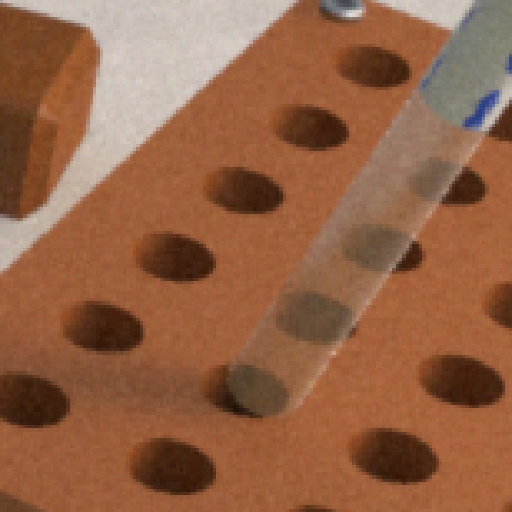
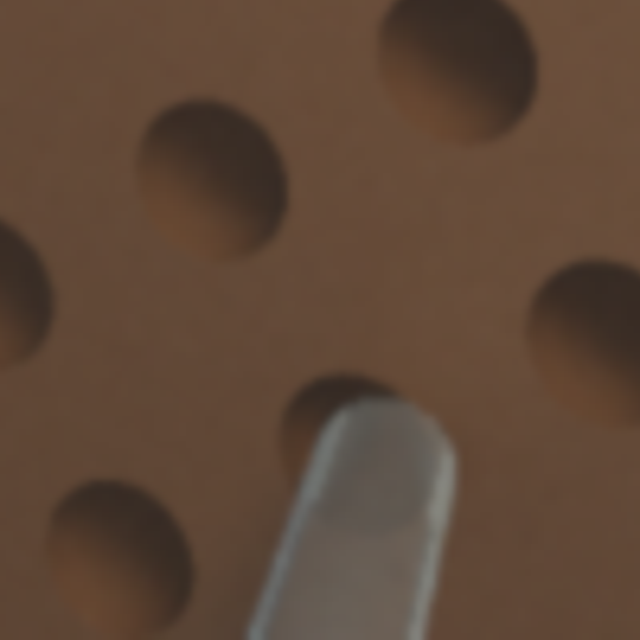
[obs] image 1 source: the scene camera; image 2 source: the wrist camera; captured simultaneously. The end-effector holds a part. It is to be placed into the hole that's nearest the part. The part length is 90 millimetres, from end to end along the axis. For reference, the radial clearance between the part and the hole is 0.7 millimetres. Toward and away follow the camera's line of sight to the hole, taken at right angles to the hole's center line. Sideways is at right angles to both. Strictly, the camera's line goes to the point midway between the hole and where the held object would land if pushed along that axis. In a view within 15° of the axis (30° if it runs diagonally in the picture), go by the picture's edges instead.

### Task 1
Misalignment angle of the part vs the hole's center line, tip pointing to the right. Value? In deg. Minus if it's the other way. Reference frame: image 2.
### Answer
-6
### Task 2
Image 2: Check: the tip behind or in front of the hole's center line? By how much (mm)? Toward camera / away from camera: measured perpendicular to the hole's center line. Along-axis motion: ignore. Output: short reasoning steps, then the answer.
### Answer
Image 2: tip at (384, 468), hole at (356, 454)
Image 1: tip at (260, 392), hole at (243, 390)
Let g be the gap along the axis, d the offset away from image 2's camera, and s the offset to the right in image 2
s ≈ 1.7 mm
In image 2 it looks -0.3 mm out along the axis: 0.63 g + 0.78 d - 0.01 s = -0.3
In image 1 it looks 0.2 mm out along the axis: 0.81 g - 0.11 d - 0.57 s = 0.2
Solving: g = 1.3 mm, d = -1.4 mm
So: in front, 1.4 mm
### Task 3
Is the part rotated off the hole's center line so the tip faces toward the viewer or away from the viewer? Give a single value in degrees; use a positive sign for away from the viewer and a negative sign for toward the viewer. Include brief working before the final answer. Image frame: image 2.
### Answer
If it were straight, the part would be seen about 39° from end-on
It's seen about 24° from end-on
Its tail end leans 39 - 24 = 15° toward the viewer, so its tip points away from the viewer
So: 15
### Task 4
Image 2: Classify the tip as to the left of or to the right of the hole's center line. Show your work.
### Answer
Tip at (384, 468), hole at (356, 454)
Gap along the axis ≈ 1.2 mm
Pushed straight in, it lands at (392, 454)
Its miss has a component of 31.3 px to the right
Scale that way ≈ 17.91 px/mm
Offset = 31.3 / 17.91 = 1.7 mm
So: right
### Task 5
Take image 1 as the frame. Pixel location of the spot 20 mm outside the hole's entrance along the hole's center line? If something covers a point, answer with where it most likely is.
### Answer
(275, 240)
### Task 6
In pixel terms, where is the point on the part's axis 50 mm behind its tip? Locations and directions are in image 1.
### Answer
(482, 64)
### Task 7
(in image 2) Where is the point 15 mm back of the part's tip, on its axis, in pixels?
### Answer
(347, 601)
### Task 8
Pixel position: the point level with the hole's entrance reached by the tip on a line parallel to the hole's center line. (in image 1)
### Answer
(258, 401)
